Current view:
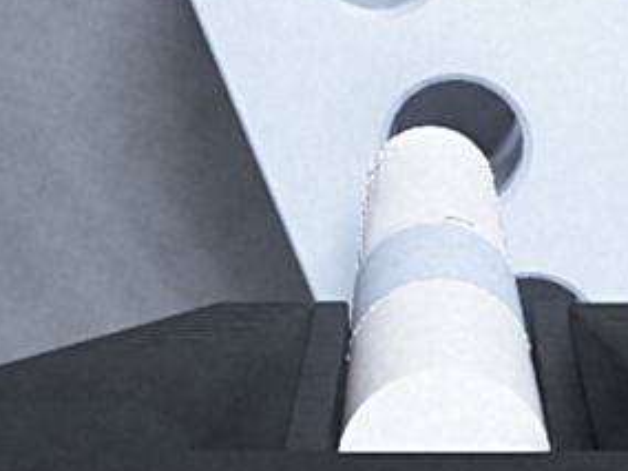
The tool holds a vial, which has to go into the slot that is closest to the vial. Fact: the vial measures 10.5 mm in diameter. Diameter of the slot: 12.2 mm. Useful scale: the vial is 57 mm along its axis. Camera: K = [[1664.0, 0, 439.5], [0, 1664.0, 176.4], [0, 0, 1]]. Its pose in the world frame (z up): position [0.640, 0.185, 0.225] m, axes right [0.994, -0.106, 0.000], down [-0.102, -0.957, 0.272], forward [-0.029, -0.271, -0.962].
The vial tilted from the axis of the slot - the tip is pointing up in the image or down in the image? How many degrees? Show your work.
Tip at [429, 187]
50 mm back along its center line: [441, 415]
If it were straight, that would be at [423, 448]
The difference has a component of 32.6 px up in the image
At about 17.31 px/mm, that's 32.6 / 17.31 = 1.9 mm
Its back end leans asin(1.9 / 50) = 2° that way, so its tip points down in the image
Answer: 2° down
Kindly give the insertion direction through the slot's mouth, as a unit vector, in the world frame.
[0.00, 0.00, -1.00]
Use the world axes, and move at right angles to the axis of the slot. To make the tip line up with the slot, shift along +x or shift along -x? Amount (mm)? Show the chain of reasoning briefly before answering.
Move right ≈ 2.3 mm, along [0.99, -0.11, 0.00]
Move down in the image ≈ -0.5 mm, along [-0.11, -0.99, 0.00]
x: 2.3 × 0.99 + -0.5 × -0.11 = 2.3 mm
Answer: 2.3 mm +x
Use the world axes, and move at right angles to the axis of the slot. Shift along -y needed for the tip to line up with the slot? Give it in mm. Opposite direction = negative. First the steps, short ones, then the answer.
Move right ≈ 2.3 mm, along [0.99, -0.11, 0.00]
Move down in the image ≈ -0.5 mm, along [-0.11, -0.99, 0.00]
y: 2.3 × -0.11 + -0.5 × -0.99 = 0.2 mm
Answer: -0.2
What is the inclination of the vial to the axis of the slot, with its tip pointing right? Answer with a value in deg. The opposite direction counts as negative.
-1
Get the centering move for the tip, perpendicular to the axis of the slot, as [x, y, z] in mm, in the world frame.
[2.3, 0.2, 0.0]
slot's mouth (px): [455, 148]
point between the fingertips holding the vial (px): [440, 335]
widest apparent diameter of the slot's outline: 138 px
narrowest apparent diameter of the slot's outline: 132 px
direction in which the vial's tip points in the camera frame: [-0.02, -0.24, 0.97]
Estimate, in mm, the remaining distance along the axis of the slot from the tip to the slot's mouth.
Can't tell exactly when looking along the axis: probably 4 to 20 mm. A look from the side would settle it.
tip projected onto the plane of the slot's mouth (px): [430, 154]
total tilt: 2°
